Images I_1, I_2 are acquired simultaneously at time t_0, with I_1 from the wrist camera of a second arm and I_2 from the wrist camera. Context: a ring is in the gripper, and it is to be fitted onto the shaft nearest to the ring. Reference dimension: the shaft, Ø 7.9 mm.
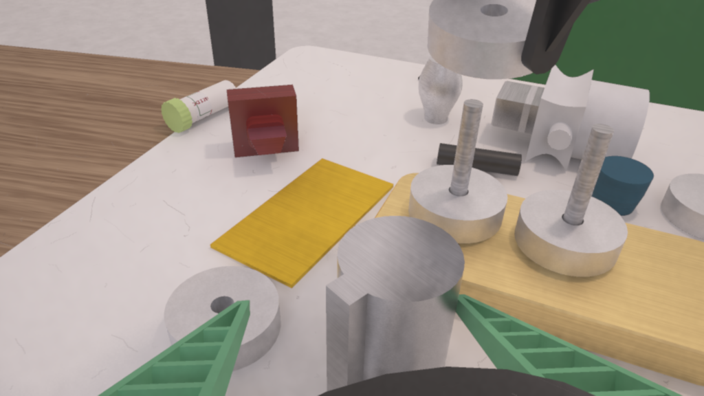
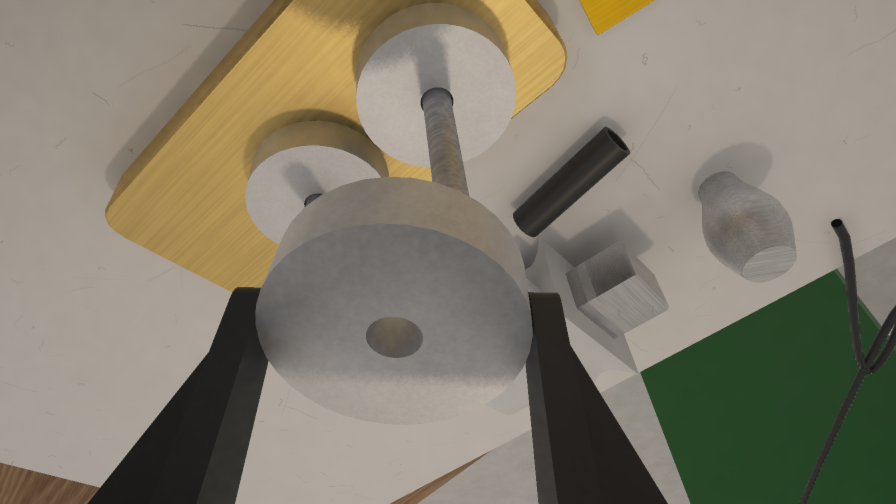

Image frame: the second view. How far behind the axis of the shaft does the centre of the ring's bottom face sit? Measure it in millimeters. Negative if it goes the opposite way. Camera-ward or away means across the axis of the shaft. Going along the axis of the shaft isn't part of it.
-8

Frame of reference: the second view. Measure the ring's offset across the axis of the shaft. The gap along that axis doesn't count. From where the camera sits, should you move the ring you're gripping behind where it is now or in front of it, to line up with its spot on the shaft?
Behind

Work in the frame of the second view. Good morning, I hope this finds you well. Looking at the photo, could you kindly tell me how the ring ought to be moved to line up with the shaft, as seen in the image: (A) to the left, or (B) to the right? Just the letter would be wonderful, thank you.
B

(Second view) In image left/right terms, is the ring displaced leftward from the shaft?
Yes

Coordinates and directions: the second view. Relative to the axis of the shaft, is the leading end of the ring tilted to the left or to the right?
Right

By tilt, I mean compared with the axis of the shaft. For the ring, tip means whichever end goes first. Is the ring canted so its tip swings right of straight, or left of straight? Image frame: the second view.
Right

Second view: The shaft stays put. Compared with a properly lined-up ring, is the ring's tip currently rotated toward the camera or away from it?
The tip is rotated 8° away from the camera.
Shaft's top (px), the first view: (473, 103)
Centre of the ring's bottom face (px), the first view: (489, 45)
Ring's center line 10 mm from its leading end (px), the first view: (492, 19)
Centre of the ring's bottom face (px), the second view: (401, 284)
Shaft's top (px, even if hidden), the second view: (453, 205)
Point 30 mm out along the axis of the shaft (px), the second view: (469, 308)
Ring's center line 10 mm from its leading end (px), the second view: (396, 323)
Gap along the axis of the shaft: 30 mm
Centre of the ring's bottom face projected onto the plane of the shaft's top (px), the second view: (395, 182)
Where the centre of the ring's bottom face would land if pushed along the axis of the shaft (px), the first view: (476, 119)
